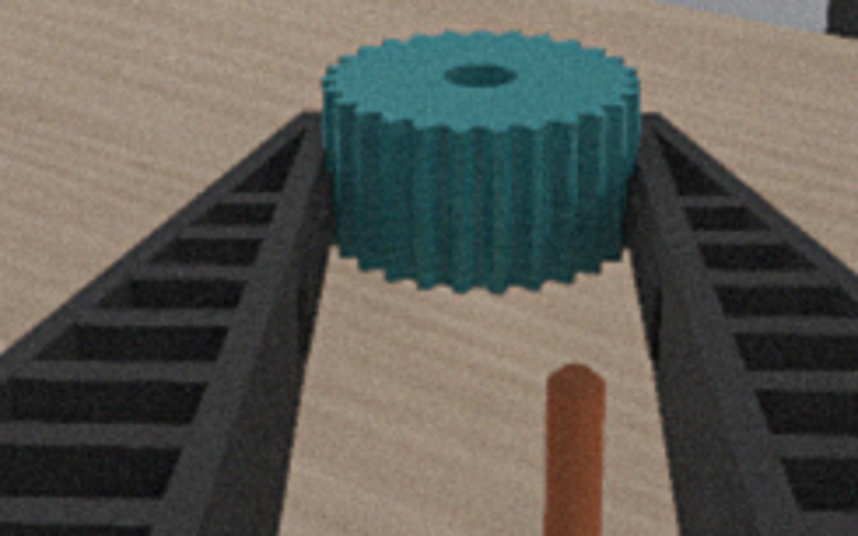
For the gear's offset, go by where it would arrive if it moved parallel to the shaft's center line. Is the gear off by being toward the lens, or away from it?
Away from the lens, 1.3 mm.
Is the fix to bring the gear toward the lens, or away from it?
Toward the lens, 1.3 mm.
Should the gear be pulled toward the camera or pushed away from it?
pulled
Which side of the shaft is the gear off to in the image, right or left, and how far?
Left, 9.3 mm
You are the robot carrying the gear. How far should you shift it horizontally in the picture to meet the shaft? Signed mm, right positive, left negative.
+9.3 mm
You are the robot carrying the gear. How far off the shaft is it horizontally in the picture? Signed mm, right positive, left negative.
-9.3 mm
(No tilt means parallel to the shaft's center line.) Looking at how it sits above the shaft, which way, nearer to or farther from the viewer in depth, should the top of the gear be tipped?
Toward the viewer
